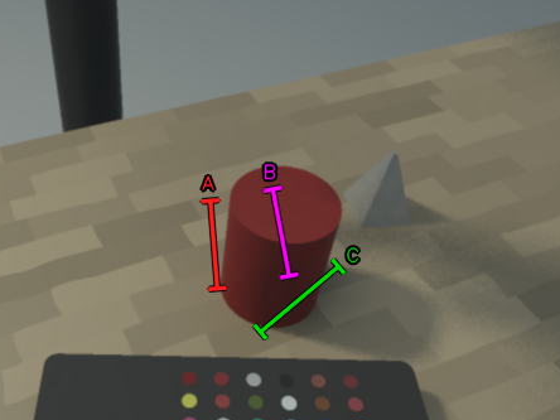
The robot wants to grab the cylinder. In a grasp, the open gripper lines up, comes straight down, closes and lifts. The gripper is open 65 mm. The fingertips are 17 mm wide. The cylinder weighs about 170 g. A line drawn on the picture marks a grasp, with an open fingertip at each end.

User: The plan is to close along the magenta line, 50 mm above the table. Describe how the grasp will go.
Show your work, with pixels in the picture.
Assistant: Open fingertips: (272, 189) and (289, 275)
Way in: clear.
The fingers overlap it by 22 mm from their tips.
Width at the pads: 57 mm
Once gripped, the pads press on it head-on.
Weight: about 170 g
Center of mass: (276, 247), 1 mm horizontally from the middle of where it's gripped
The pads can hold that.
Answer: It's held firmly, and lifts cleanly.
